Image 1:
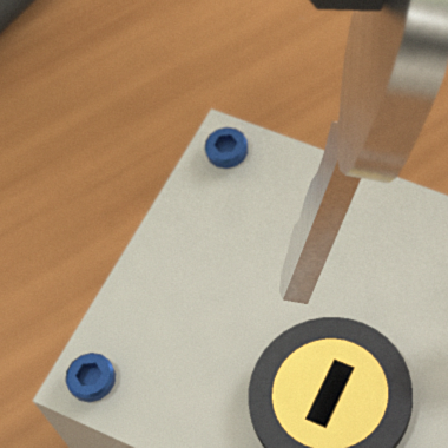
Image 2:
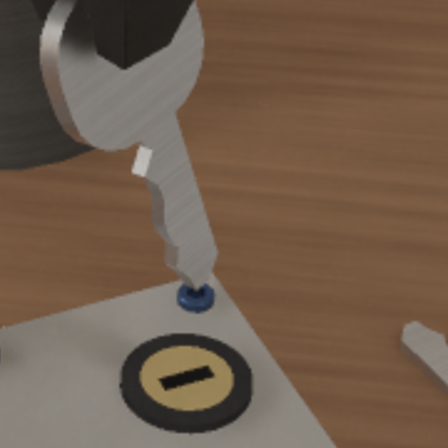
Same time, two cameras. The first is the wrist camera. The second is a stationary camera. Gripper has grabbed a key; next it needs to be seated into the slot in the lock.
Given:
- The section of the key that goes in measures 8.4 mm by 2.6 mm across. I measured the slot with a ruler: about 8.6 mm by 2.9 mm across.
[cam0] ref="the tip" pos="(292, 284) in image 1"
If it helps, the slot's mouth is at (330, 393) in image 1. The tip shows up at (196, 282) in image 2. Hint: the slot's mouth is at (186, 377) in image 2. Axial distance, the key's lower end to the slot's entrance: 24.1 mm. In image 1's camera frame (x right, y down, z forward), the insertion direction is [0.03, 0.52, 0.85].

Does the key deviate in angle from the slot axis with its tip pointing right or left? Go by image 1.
Left
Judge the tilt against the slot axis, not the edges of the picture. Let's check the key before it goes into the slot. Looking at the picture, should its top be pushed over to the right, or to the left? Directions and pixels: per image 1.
Left
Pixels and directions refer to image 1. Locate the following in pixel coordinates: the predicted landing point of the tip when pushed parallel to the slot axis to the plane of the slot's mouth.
(306, 366)
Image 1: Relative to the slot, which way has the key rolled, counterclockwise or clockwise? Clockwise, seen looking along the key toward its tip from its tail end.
Counterclockwise
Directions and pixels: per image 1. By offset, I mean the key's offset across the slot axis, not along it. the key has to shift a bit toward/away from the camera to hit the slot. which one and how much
toward, 3.9 mm
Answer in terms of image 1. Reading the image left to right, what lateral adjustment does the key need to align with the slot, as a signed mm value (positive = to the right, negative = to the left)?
+2.4 mm
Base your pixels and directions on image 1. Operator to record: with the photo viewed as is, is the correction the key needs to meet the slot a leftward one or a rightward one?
Rightward
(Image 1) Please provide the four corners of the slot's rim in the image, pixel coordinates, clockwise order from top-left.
(334, 358), (354, 367), (326, 428), (304, 419)
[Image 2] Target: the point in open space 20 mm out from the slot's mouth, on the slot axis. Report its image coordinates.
(194, 282)
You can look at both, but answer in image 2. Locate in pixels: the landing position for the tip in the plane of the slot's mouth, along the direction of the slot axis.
(186, 398)
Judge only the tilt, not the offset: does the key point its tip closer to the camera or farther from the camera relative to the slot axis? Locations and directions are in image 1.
Closer
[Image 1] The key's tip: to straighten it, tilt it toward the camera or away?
Away, by 5.4°.
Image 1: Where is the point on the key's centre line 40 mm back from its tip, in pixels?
(396, 20)
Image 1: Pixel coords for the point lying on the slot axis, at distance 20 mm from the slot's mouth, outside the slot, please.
(321, 329)
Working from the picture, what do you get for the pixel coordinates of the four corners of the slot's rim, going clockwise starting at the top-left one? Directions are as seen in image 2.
(157, 379), (207, 364), (215, 376), (165, 391)
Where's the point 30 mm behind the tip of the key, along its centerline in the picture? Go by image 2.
(143, 114)
